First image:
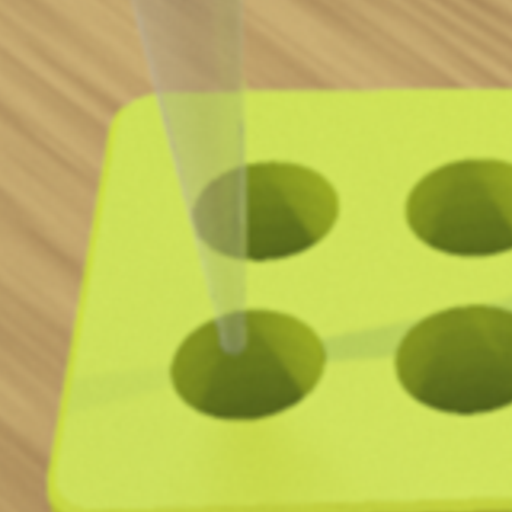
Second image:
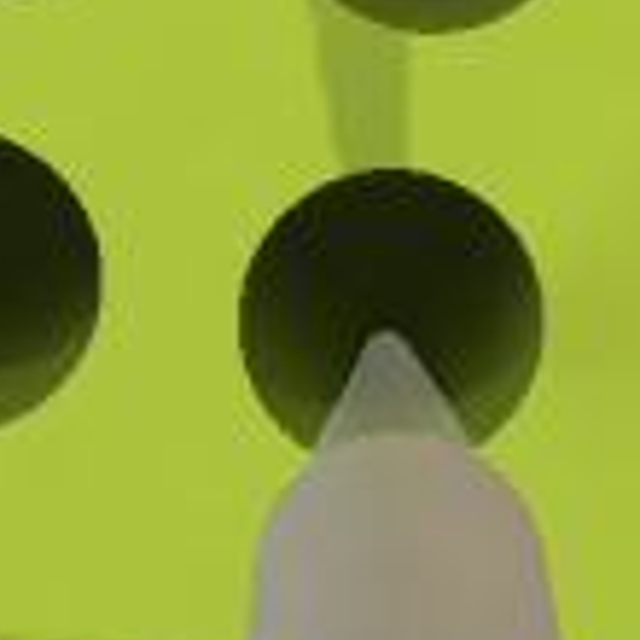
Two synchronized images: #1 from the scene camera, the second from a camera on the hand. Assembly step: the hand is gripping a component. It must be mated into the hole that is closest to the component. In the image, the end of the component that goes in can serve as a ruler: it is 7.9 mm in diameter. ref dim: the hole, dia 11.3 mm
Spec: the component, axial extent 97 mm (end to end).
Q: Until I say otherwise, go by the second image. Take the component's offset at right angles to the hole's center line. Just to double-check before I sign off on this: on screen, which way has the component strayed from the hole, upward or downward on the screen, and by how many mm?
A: Downward, 1 mm
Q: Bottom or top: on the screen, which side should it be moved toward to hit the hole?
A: top
